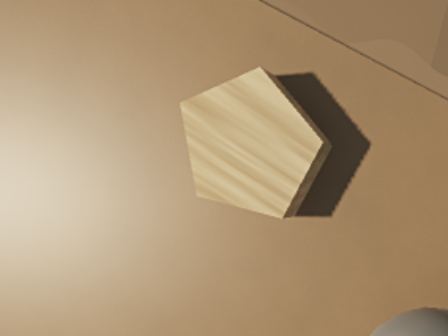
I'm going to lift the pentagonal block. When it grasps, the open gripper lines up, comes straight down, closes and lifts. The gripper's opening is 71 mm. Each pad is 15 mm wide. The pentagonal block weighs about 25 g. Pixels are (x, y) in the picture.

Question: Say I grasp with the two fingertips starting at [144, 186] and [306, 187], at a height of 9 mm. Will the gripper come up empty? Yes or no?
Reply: Yes
